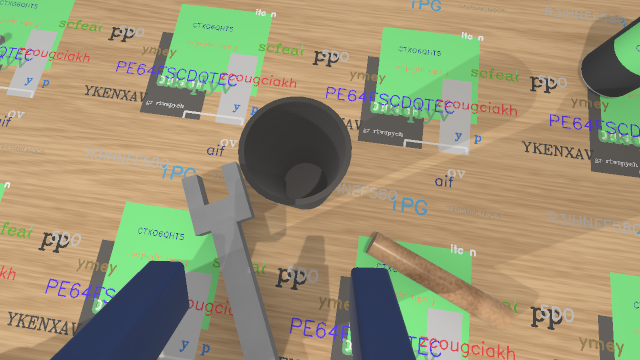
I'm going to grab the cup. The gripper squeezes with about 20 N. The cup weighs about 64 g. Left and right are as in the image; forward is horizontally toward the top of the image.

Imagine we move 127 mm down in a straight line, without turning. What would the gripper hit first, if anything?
Nothing
